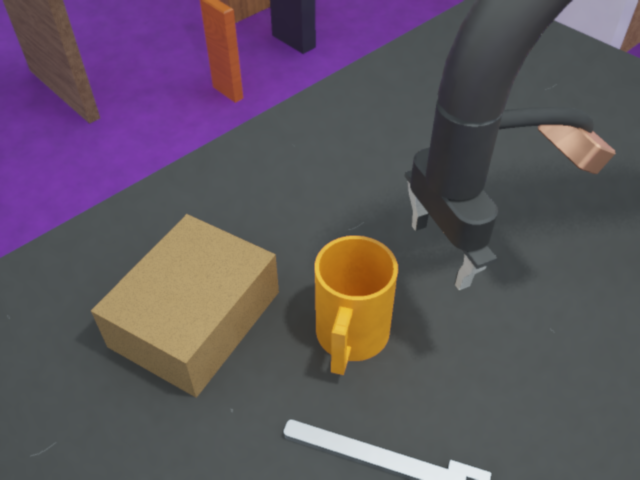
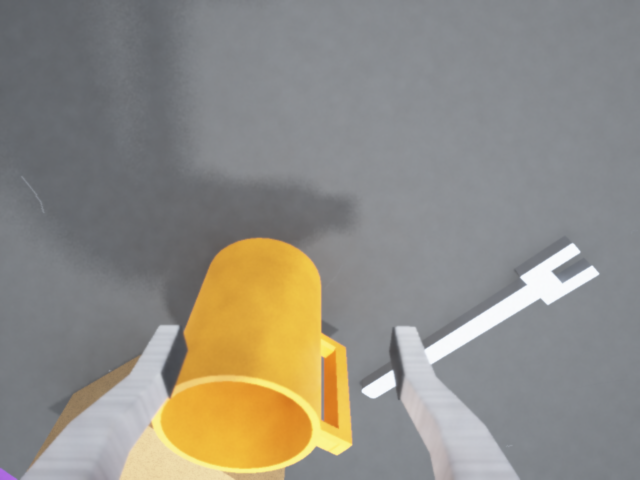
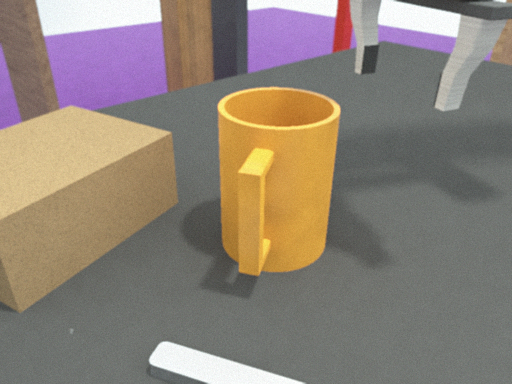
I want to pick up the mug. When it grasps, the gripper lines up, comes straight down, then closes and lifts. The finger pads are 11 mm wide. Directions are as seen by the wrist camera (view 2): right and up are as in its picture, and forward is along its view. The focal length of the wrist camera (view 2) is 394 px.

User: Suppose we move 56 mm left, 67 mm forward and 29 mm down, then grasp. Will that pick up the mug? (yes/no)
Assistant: yes

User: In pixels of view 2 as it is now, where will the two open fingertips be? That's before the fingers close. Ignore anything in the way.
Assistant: [119, 363] and [254, 364]

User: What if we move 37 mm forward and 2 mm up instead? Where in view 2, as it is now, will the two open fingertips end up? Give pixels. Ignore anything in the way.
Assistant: [215, 311] and [375, 312]

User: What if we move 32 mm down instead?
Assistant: [185, 437] and [390, 438]

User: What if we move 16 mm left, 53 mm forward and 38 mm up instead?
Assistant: [189, 227] and [334, 228]

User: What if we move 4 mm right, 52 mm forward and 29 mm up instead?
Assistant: [233, 245] and [380, 246]
